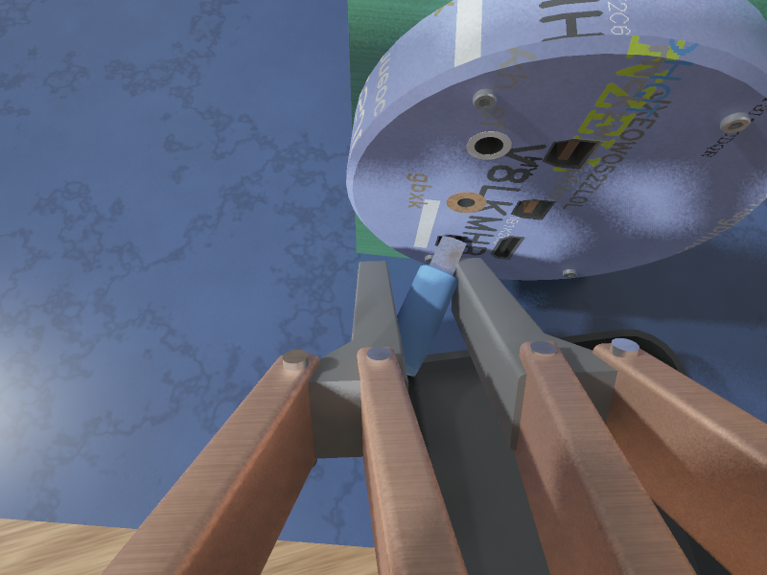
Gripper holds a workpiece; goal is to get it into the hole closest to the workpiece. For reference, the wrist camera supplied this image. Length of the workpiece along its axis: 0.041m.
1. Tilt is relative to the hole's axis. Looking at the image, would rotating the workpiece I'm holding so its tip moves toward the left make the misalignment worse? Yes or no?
No

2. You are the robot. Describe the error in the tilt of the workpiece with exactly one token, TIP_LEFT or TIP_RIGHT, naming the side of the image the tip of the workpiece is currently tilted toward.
TIP_RIGHT

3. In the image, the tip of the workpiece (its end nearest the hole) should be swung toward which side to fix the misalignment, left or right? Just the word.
left

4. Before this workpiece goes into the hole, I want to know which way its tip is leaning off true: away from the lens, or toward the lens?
Away from the lens

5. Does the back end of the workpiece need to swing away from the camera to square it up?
Yes

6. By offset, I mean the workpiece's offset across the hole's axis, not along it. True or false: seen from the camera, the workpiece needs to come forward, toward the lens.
False

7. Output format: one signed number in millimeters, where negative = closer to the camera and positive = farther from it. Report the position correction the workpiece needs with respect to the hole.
4.3

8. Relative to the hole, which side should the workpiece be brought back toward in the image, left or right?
Left

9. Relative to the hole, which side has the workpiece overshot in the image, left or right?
Right
